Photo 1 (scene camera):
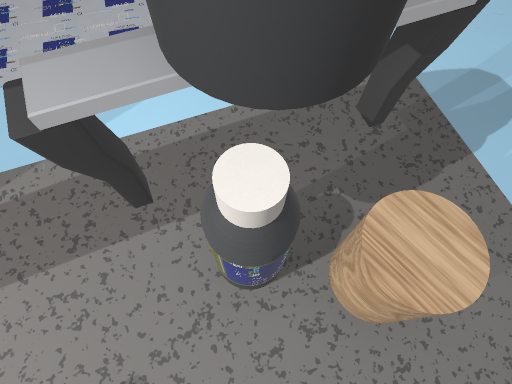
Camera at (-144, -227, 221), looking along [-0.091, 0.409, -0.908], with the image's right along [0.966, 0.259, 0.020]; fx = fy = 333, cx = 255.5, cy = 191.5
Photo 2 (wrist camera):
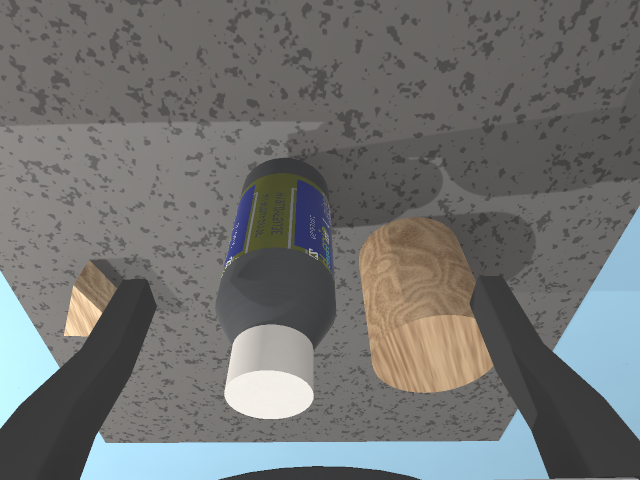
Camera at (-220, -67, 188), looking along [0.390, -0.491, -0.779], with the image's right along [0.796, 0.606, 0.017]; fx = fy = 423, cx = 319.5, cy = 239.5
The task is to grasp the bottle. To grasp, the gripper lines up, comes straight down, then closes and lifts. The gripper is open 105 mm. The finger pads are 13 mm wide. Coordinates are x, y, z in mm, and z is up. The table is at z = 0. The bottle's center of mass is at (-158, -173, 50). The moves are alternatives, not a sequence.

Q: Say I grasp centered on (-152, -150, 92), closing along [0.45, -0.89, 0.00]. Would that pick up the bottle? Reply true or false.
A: false

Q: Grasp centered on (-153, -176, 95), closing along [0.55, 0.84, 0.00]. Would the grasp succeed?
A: Yes.

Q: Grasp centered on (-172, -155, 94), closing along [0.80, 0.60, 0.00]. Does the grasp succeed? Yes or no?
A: No

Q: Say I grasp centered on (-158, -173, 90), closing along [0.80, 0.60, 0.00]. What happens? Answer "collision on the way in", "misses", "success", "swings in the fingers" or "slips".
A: success

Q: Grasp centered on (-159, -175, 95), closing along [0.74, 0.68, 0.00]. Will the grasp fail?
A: No

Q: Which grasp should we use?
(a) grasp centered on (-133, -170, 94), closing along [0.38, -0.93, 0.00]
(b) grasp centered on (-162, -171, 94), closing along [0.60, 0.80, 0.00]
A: (b)
